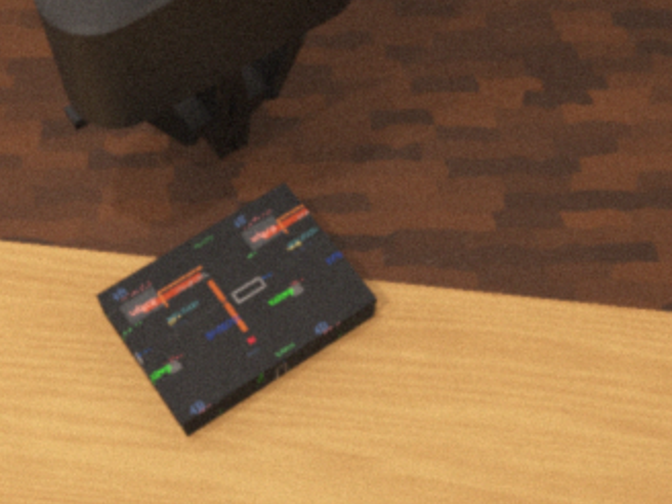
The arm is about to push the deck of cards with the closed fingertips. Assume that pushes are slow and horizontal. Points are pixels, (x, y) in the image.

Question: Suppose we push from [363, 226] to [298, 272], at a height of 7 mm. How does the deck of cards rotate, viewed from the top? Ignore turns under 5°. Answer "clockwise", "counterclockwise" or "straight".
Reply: straight
